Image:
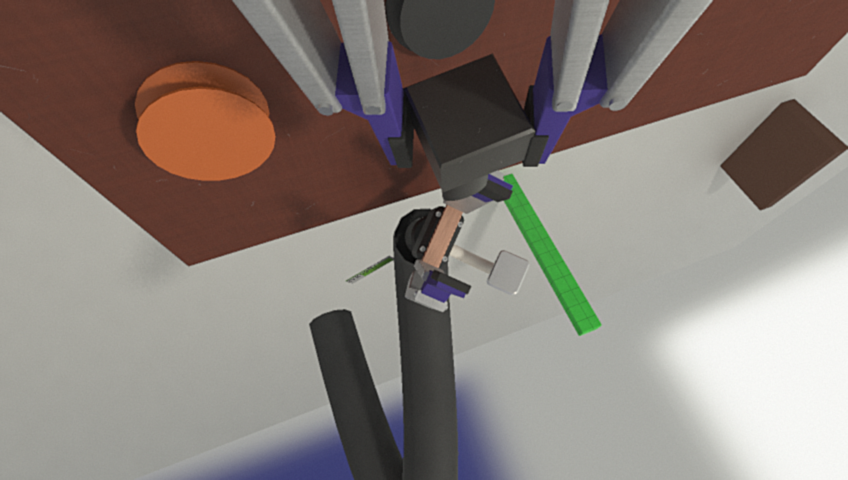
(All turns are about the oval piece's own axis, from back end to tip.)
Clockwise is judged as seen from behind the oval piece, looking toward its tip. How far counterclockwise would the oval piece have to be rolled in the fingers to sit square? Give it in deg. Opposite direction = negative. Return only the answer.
-24
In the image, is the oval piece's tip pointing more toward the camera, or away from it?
Away
